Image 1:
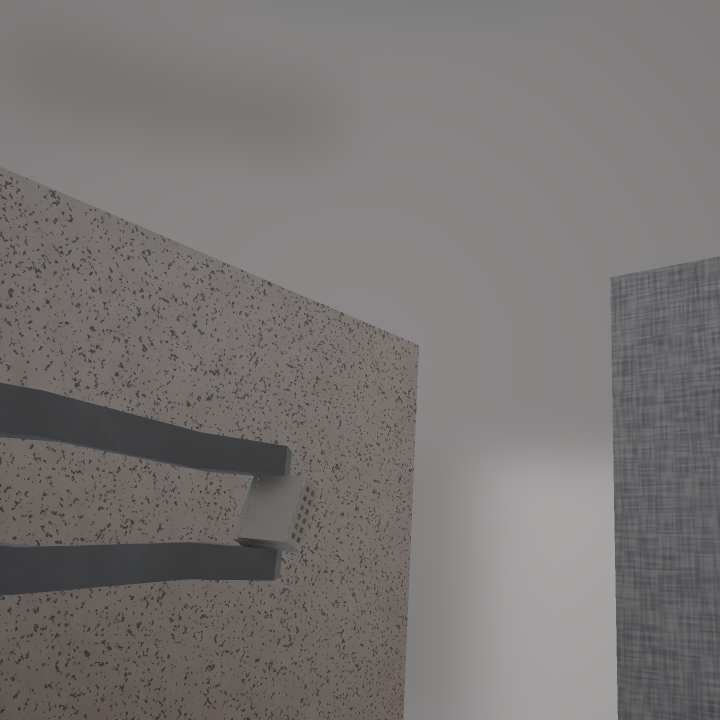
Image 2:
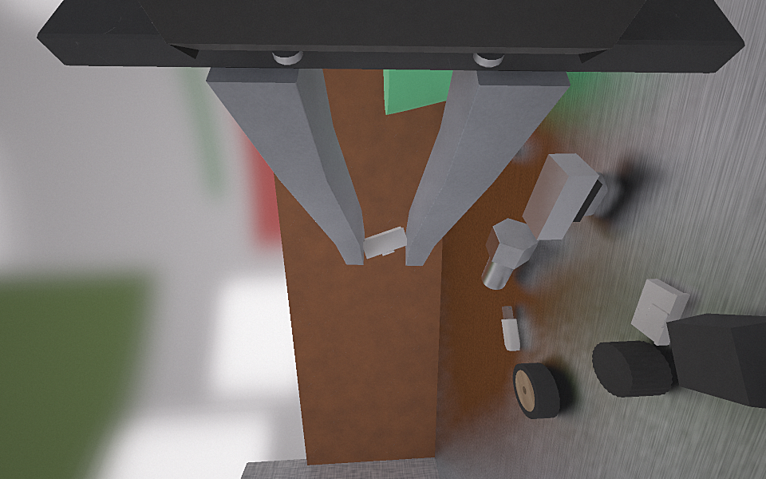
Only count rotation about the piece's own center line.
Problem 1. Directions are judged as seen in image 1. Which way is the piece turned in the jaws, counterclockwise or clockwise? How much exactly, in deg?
Clockwise, 20°
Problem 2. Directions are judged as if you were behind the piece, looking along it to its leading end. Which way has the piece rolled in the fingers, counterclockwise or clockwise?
Counterclockwise
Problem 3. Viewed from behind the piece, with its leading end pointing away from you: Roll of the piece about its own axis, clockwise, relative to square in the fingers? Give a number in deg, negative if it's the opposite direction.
-20
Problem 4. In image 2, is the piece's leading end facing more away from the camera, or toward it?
Away
